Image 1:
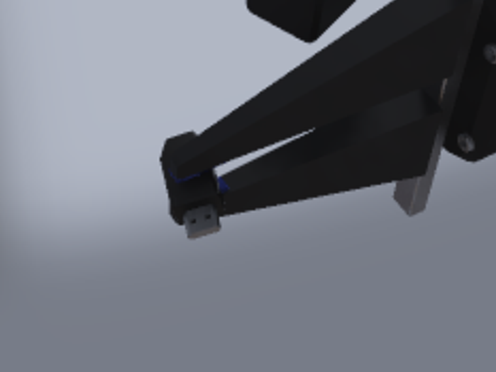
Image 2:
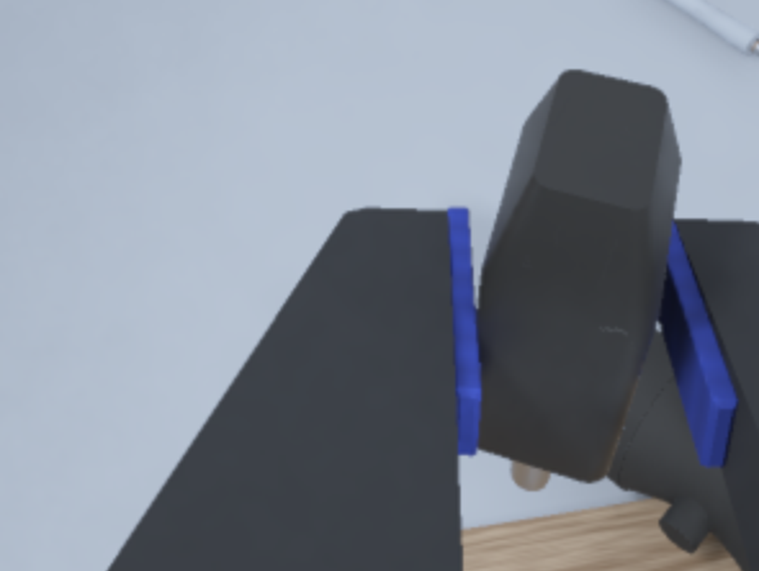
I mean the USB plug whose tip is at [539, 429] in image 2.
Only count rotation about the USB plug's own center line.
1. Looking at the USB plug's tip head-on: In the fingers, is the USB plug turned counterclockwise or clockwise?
counterclockwise
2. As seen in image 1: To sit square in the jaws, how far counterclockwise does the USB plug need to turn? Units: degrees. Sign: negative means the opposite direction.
-16
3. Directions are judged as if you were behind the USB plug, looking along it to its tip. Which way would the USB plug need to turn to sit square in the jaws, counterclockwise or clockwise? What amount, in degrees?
16 degrees counterclockwise
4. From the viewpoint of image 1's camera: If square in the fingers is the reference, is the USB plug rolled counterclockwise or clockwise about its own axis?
counterclockwise
